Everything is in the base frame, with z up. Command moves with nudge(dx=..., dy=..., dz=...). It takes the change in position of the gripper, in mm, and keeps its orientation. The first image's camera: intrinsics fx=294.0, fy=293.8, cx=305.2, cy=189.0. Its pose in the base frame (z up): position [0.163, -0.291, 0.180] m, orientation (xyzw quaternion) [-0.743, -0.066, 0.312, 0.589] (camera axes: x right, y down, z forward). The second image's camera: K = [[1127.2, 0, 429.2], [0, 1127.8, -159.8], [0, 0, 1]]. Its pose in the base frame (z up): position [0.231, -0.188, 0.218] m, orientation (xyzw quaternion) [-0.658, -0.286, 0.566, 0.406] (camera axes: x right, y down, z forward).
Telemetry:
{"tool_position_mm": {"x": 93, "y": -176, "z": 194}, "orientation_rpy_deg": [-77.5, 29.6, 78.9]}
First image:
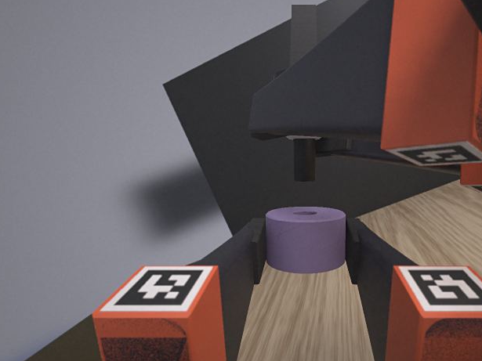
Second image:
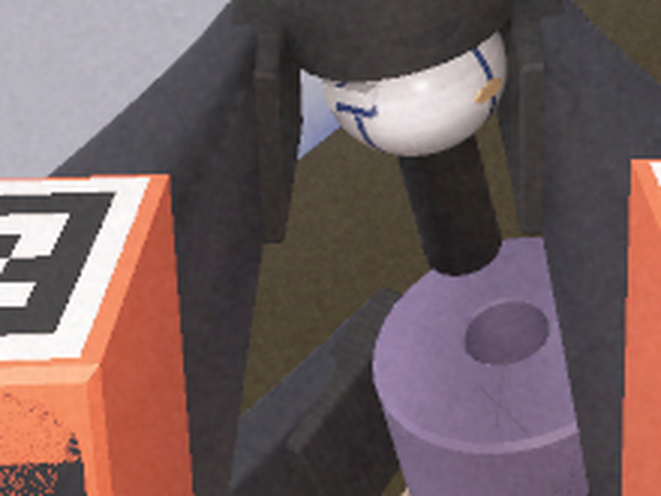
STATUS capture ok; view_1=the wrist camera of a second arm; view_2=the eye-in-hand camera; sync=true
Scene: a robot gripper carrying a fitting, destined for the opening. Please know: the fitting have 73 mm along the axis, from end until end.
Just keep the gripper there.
nudge(dx=0, dy=0, dz=0)
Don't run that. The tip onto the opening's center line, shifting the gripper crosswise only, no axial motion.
nudge(dx=-2, dy=3, dz=0)
